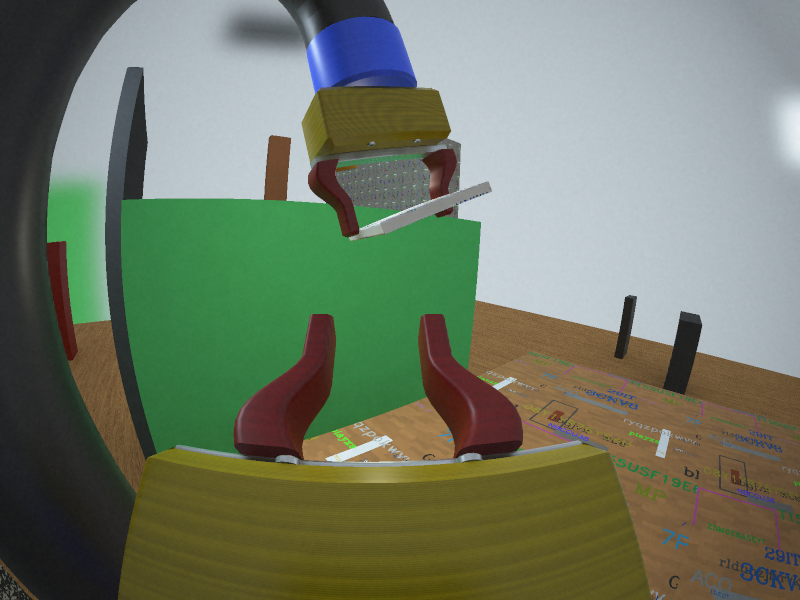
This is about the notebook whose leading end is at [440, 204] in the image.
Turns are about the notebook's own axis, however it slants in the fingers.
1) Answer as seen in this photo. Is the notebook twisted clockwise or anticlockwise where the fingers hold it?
Anticlockwise

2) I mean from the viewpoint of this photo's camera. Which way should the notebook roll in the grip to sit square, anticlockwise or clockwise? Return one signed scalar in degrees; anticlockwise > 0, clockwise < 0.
-9.9

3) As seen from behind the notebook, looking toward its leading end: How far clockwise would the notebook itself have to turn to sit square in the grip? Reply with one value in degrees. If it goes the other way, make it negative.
-9.9

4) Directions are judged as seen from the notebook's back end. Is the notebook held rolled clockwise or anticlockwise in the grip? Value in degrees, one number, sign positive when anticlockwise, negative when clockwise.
-9.9
